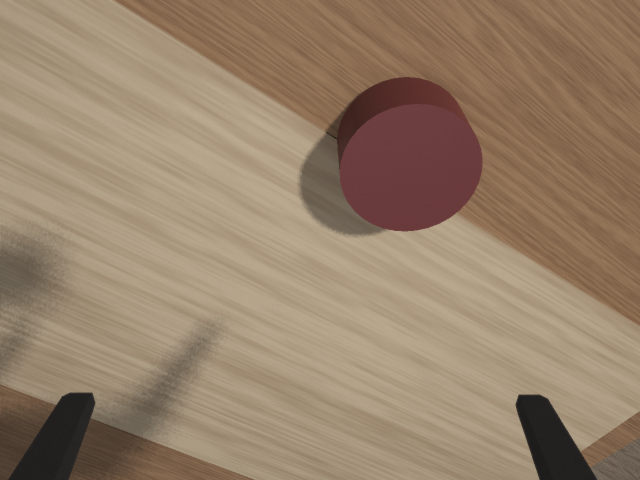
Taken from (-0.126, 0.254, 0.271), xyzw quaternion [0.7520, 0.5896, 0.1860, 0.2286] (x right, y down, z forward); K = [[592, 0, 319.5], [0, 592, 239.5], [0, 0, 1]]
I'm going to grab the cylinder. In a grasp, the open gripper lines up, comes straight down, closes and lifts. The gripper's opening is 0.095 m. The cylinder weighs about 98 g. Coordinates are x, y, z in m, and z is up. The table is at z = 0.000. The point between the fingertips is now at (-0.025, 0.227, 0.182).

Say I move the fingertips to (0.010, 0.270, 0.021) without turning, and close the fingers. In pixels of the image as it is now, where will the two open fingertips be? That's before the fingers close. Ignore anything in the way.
(315, 163) and (516, 166)

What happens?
It's held firmly, and lifts cleanly.

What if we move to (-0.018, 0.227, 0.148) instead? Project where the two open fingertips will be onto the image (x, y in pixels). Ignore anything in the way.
(141, 318) and (483, 320)

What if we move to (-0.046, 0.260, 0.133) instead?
(228, 180) and (584, 184)

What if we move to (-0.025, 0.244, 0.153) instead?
(189, 300) and (553, 303)

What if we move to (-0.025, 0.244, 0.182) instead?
(163, 384) and (592, 387)
